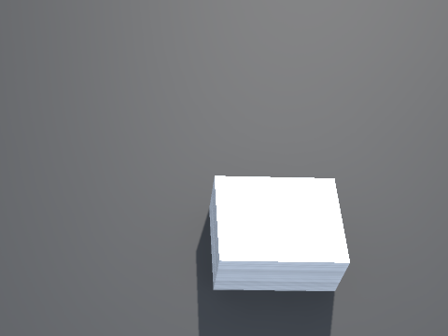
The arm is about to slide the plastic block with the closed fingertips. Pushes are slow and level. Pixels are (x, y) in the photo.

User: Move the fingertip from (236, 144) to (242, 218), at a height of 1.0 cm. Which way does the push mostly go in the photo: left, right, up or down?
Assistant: down

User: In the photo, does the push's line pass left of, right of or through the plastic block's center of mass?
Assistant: Left of it

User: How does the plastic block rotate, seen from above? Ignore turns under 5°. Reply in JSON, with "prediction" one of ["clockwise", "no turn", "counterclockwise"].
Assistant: {"prediction": "counterclockwise"}
